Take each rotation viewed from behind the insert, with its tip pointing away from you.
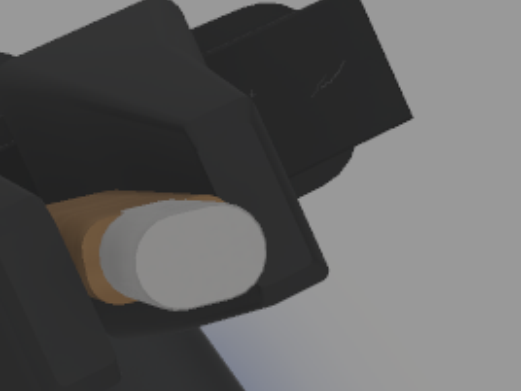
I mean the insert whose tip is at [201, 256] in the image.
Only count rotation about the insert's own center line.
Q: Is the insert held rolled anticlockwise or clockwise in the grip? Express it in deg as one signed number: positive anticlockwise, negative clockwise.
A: 12

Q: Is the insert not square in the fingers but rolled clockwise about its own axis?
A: No
